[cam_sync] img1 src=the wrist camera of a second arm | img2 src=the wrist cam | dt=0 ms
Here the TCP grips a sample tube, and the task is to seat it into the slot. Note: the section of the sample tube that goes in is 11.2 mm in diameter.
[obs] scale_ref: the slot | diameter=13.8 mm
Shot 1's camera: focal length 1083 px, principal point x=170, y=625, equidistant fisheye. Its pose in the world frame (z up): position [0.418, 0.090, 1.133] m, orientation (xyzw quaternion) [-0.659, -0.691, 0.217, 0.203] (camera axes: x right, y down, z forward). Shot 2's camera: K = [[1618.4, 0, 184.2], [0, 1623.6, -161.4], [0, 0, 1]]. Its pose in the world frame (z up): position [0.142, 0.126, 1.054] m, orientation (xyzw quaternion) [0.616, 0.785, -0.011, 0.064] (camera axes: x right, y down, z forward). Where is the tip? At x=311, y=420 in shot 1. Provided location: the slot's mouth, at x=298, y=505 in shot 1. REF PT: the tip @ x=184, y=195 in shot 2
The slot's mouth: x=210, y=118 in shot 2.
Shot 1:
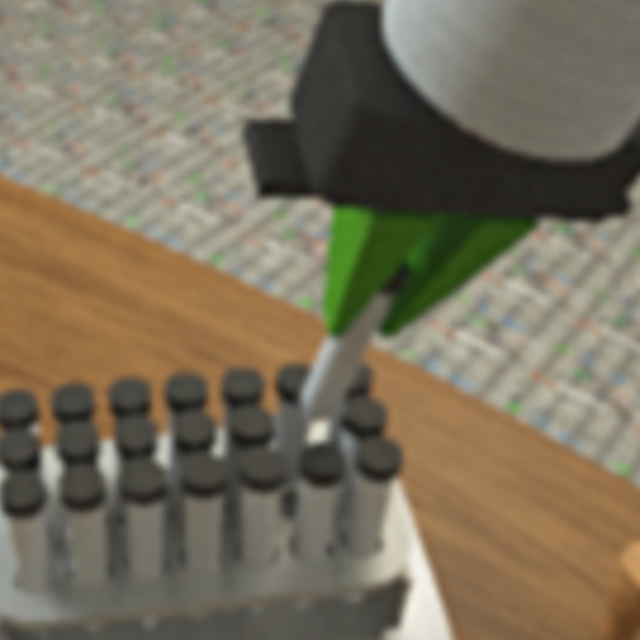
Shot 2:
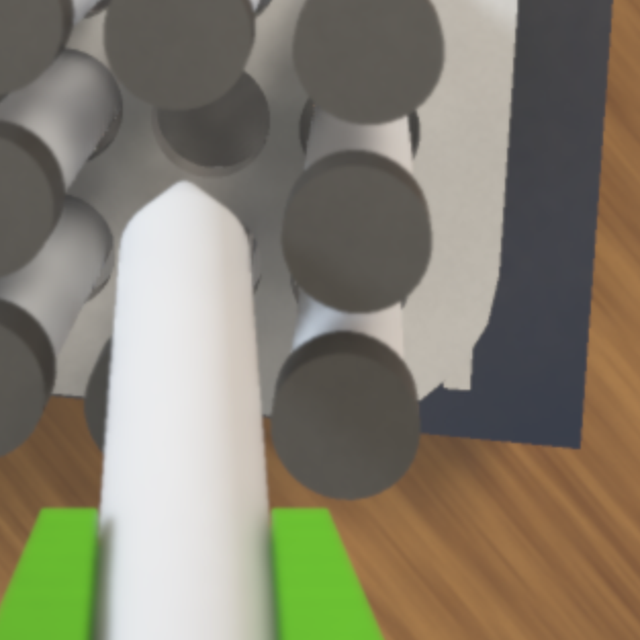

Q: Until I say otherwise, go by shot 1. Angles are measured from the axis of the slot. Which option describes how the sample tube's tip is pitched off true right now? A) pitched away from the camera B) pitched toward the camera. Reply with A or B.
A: A
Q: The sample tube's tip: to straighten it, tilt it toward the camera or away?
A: Toward, by 10.1°.
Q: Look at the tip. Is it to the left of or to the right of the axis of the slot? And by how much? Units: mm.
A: right, 0.6 mm
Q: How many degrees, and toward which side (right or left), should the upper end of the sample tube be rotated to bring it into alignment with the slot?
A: 10.6° to the left
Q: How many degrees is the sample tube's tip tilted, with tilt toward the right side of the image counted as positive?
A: -10.6°
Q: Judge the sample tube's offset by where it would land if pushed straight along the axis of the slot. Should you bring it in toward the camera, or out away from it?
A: In toward the camera
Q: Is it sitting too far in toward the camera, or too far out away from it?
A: Too far out away from it
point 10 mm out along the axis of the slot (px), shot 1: x=301, y=485
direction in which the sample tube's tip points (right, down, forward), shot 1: [-0.15, 0.38, 0.91]
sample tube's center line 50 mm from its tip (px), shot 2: x=184, y=592
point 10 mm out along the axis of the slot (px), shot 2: x=201, y=140
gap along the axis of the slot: 36.8 mm
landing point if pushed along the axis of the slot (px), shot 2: x=221, y=105
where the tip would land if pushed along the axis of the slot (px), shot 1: x=301, y=501
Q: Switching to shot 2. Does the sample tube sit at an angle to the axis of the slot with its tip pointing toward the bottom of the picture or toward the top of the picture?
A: up
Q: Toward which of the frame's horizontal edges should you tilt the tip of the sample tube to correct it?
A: Toward the bottom edge
